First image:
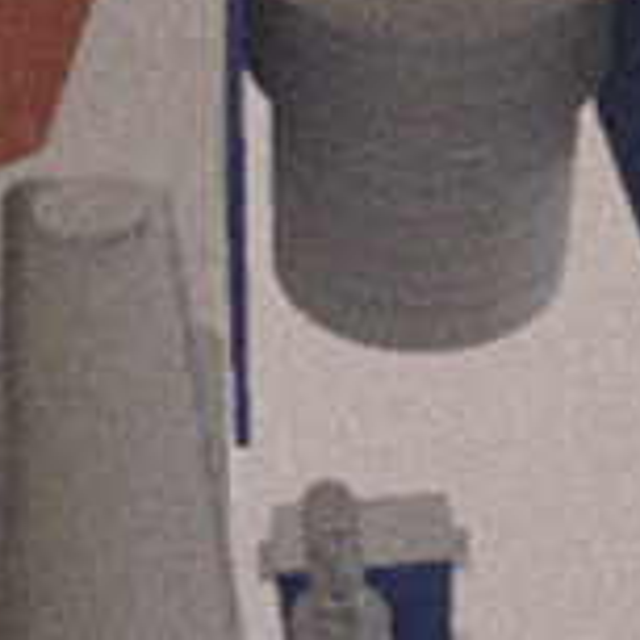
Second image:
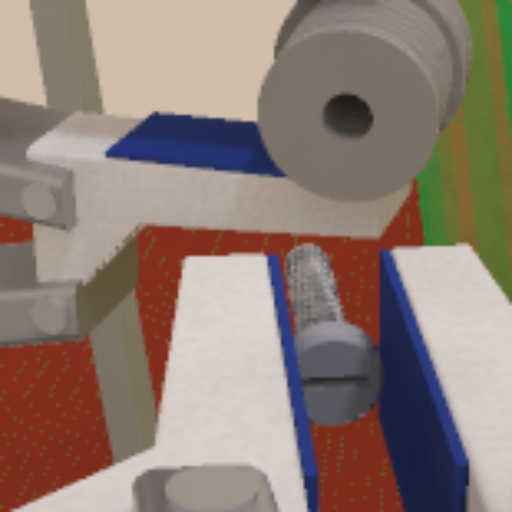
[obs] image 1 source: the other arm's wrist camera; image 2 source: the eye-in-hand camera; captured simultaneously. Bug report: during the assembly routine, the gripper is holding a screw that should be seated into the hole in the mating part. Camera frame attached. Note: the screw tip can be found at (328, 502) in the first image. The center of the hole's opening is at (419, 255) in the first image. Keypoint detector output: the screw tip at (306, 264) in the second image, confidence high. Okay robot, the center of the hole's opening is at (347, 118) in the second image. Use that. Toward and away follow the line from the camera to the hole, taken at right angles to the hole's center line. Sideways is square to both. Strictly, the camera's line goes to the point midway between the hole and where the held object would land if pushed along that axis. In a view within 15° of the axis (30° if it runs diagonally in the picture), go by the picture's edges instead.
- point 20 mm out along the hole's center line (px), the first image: (410, 475)
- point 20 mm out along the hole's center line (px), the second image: (312, 195)
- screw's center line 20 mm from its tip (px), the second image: (329, 363)
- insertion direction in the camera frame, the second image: [0.21, -0.32, 0.92]
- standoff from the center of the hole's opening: 22.3 mm
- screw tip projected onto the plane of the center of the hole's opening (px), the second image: (346, 169)
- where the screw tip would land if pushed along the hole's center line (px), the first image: (329, 259)
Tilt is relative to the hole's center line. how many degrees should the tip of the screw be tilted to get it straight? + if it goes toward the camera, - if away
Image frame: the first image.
-15°
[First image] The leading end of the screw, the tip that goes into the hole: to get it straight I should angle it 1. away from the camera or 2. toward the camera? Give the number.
1
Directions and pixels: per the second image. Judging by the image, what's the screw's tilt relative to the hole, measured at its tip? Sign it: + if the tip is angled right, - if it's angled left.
-13°
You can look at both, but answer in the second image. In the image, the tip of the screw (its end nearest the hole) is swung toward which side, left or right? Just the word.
left
